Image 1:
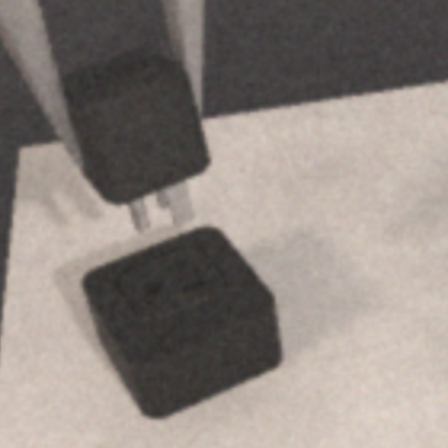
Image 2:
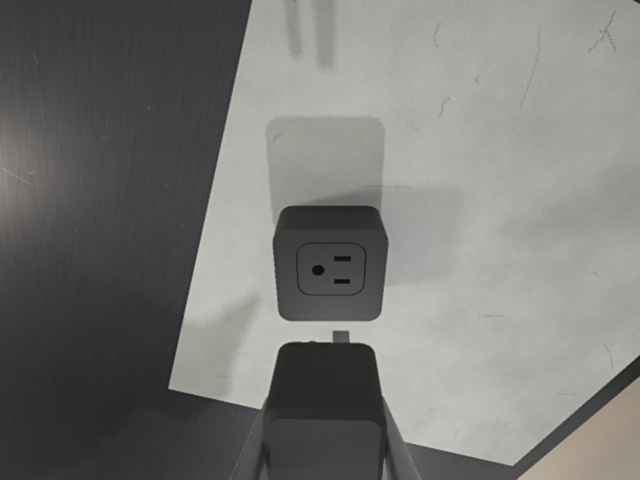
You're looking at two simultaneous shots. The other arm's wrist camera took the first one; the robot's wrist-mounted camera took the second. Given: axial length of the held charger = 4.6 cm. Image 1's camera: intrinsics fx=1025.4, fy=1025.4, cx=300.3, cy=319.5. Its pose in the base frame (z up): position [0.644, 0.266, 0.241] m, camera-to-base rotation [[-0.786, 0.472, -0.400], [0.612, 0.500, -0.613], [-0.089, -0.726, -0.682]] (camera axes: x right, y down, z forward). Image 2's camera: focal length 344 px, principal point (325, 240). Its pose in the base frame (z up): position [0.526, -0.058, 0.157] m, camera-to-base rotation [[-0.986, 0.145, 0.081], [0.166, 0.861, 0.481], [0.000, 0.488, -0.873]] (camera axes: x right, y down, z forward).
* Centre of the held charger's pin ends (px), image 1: (161, 220)
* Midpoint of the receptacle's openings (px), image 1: (171, 281)
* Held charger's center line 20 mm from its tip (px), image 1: (143, 161)
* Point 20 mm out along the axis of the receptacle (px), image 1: (159, 233)
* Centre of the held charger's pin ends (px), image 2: (327, 344)
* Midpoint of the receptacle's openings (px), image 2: (331, 270)
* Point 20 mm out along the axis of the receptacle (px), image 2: (331, 297)
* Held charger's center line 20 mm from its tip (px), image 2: (326, 383)
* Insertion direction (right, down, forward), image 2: [0.00, -0.49, 0.87]
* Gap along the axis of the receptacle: 33.6 mm
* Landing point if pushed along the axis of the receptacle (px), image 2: (327, 291)
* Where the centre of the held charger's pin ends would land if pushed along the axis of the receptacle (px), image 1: (180, 304)

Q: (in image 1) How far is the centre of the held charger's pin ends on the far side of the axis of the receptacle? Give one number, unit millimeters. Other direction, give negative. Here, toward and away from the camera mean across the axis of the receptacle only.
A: -12.4

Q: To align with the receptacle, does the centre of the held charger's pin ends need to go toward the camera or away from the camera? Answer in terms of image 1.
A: Away

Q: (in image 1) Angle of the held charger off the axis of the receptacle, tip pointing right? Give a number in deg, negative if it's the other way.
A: 3

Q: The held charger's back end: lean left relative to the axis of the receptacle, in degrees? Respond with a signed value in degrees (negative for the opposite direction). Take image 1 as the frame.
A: 3

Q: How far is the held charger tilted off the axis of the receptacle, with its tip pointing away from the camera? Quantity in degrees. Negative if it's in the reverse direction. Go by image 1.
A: -7

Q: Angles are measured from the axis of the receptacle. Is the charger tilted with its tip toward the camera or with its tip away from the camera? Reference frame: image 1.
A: It's tilted 7° with its tip toward the camera.

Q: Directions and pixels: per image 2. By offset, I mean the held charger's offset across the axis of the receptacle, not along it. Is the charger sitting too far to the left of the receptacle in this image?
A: Yes

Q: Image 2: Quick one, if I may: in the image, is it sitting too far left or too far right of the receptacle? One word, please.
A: left
